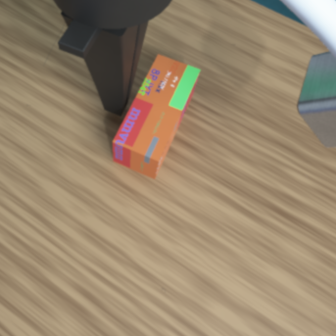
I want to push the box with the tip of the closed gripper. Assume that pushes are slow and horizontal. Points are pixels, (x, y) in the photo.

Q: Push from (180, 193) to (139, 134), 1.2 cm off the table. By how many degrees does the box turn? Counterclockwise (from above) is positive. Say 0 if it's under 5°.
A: -40
